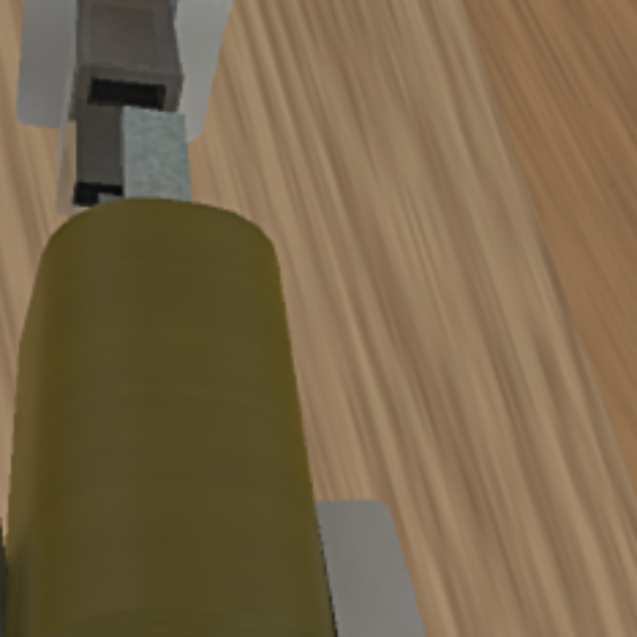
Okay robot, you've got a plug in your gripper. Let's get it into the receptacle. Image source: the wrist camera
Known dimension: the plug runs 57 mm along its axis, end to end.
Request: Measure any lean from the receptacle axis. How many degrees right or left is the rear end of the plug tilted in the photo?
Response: 2° left.

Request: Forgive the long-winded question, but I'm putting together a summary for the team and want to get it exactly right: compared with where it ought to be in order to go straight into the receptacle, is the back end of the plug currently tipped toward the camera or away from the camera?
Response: Away

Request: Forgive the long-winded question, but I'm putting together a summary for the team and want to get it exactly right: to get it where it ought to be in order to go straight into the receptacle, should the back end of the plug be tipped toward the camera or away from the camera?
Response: Toward

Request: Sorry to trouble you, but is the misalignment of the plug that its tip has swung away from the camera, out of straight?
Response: No

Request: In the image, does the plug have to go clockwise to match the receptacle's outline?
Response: No.

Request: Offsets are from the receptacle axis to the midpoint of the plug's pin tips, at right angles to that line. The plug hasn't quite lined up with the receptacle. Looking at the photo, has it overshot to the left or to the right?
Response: It has overshot to the right.
